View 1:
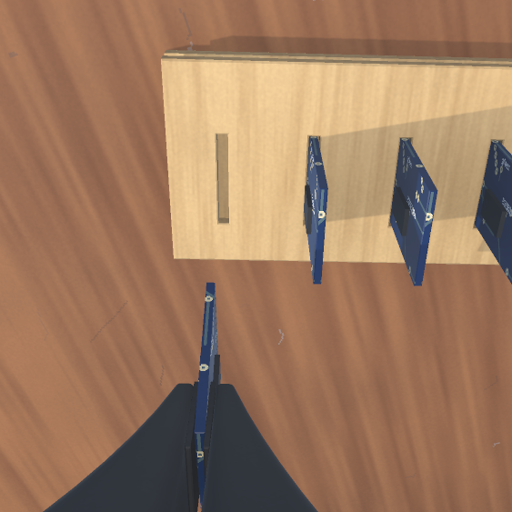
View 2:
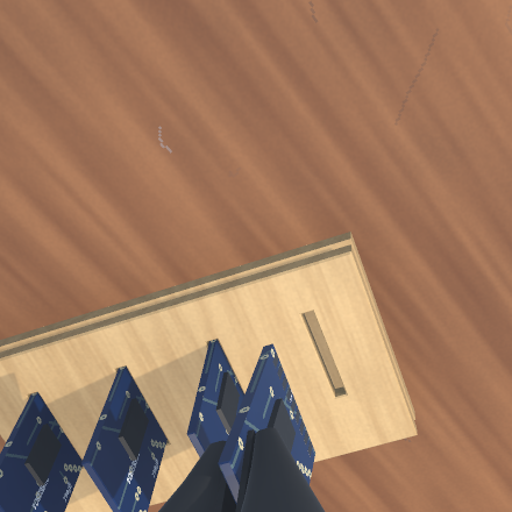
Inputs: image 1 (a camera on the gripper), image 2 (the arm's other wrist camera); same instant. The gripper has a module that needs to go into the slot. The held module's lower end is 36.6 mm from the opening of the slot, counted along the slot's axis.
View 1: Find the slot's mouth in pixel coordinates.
(223, 180)
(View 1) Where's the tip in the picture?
(212, 322)
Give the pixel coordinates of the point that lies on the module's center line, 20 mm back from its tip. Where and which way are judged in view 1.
(207, 398)
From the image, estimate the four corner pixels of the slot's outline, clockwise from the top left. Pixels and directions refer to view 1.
(216, 134), (227, 134), (229, 223), (218, 223)
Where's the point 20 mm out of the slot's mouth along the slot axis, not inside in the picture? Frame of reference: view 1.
(217, 215)
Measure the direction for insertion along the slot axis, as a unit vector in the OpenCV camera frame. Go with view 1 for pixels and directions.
[-0.01, -0.56, 0.83]
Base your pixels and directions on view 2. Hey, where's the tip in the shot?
(290, 400)
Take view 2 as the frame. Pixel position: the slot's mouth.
(324, 356)
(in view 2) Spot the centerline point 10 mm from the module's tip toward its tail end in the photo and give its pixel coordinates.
(282, 430)
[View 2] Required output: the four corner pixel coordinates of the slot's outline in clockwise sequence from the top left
(300, 314), (312, 311), (346, 394), (335, 397)
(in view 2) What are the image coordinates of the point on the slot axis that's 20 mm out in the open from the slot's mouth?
(322, 413)
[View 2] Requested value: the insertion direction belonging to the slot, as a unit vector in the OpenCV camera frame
[-0.01, -0.56, 0.83]
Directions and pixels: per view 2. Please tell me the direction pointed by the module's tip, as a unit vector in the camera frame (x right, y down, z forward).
[0.06, -0.43, 0.90]
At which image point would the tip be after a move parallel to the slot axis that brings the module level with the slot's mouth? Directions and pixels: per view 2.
(299, 292)
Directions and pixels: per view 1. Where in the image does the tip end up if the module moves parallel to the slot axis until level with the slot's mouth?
(222, 242)
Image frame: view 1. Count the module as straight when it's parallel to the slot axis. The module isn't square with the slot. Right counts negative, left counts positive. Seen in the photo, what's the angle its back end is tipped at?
-2°
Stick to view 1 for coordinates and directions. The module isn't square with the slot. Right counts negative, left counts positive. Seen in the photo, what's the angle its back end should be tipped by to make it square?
2°
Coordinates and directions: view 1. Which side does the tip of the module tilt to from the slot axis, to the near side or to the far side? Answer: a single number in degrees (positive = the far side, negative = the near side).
-9
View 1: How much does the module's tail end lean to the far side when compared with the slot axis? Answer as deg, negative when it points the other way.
9
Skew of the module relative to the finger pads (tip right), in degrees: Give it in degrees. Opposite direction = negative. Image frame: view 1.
-1
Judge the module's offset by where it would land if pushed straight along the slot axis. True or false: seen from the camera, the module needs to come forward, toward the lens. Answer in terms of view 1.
True
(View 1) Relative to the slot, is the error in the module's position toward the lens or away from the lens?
Away from the lens
